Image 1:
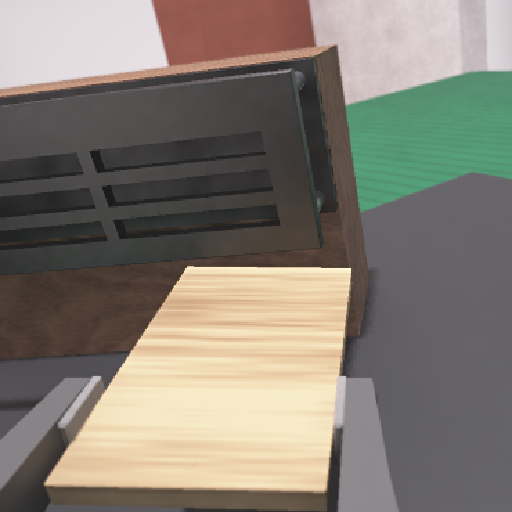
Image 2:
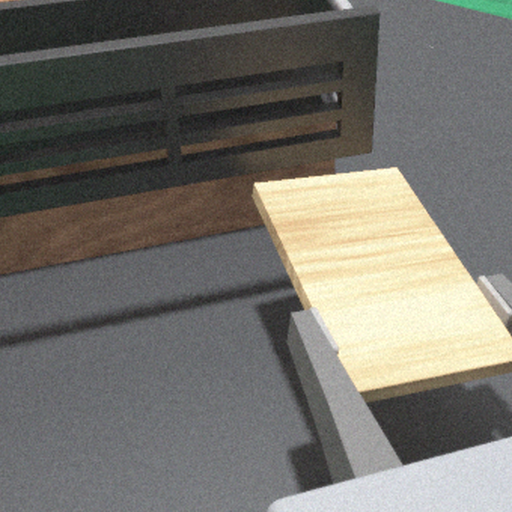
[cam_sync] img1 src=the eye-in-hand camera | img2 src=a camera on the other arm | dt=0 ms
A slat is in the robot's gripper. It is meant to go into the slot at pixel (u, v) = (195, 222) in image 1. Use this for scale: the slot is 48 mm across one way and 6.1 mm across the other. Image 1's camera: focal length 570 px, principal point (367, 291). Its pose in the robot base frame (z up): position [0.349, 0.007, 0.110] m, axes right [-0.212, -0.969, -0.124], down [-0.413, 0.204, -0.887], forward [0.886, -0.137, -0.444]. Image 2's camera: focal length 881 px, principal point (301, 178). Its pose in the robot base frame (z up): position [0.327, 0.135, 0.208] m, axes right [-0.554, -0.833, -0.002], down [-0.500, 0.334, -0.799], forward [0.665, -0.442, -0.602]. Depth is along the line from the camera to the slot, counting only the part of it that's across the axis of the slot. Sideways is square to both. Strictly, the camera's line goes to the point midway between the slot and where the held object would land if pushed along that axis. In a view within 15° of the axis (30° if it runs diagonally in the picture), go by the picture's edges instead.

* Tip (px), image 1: (270, 275)
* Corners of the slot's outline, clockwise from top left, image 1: (113, 219), (275, 204), (280, 225), (119, 239)
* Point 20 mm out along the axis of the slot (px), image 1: (167, 250)
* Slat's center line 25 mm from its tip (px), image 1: (252, 322)
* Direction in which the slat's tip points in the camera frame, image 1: [0.03, -0.50, 0.87]
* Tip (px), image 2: (326, 181)
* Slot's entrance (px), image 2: (263, 141)
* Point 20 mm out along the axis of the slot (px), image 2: (281, 181)
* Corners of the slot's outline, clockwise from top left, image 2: (180, 146), (341, 119), (340, 137), (182, 163)
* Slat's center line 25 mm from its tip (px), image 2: (356, 235)
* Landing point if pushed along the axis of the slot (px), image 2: (323, 176)
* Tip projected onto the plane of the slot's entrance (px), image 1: (272, 271)

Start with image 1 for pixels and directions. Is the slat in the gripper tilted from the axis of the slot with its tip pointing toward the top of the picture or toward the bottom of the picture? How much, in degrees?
3° up

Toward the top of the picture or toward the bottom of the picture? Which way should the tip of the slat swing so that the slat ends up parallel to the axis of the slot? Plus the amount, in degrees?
3° down

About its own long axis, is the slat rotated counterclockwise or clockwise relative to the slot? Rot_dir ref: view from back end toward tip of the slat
Clockwise

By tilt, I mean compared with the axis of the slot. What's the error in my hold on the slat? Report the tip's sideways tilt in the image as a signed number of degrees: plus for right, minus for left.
-3°

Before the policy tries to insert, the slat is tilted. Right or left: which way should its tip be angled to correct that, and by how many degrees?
Right, 3 degrees

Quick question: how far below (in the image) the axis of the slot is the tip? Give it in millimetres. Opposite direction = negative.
14.4

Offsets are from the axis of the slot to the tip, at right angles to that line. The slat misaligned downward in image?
Yes
